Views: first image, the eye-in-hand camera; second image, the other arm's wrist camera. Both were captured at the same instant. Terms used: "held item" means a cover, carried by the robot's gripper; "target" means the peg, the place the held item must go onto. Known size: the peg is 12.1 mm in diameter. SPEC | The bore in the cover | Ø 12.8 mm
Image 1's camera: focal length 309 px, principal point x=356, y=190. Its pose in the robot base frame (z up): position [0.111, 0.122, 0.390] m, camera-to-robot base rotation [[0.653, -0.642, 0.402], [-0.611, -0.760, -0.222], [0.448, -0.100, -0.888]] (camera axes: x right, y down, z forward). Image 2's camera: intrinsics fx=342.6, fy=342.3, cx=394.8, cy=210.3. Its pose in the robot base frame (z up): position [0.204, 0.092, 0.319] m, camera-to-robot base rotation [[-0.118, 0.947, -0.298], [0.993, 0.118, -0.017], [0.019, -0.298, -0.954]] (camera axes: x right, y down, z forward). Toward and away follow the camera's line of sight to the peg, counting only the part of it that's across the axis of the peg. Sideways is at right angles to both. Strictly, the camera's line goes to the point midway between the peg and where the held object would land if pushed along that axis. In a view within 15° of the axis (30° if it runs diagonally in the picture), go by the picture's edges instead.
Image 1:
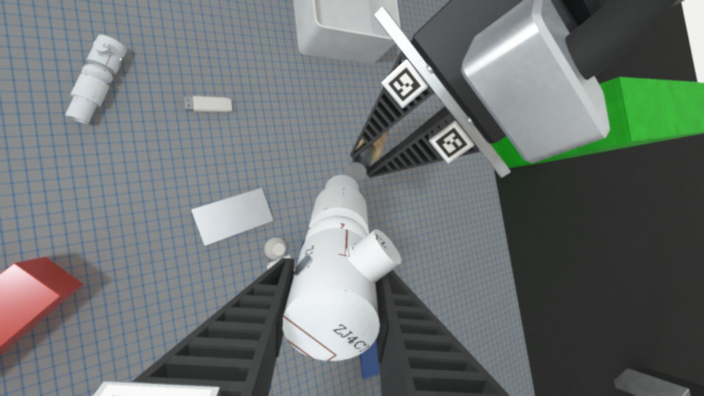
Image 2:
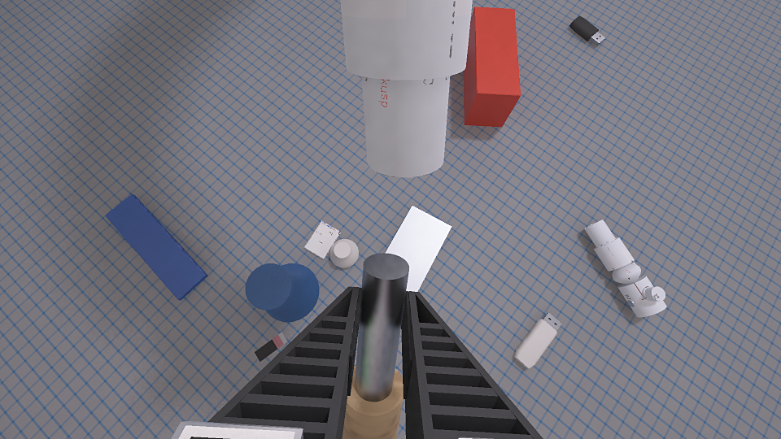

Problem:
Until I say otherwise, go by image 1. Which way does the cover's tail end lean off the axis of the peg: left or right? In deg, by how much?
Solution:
Right, 9 deg

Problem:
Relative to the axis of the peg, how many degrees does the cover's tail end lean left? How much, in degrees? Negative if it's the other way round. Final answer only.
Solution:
-9

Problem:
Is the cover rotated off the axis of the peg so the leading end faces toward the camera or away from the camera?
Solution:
Away

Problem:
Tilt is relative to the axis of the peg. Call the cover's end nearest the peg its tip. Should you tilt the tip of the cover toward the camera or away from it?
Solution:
toward
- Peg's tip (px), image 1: x=356, y=172
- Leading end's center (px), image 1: x=341, y=190
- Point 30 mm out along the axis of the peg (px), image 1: x=345, y=193
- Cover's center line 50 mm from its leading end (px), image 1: x=337, y=245
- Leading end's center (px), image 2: x=405, y=160
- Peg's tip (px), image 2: x=386, y=265
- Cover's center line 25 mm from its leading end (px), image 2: x=405, y=40
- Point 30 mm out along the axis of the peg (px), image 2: x=398, y=154
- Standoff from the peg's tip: 28.5 mm
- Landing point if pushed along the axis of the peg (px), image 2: x=393, y=263
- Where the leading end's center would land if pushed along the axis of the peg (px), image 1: x=352, y=171

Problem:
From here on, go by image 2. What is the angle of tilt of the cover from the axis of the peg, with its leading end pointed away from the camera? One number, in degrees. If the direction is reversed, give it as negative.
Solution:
9

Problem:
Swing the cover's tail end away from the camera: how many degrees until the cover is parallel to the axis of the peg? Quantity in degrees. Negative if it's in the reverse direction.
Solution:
9
